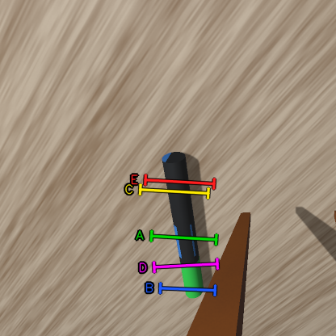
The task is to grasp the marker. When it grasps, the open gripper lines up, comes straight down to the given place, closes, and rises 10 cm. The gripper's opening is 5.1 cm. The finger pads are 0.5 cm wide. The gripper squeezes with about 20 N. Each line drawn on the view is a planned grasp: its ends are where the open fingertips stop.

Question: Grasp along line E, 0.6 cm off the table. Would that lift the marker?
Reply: Yes
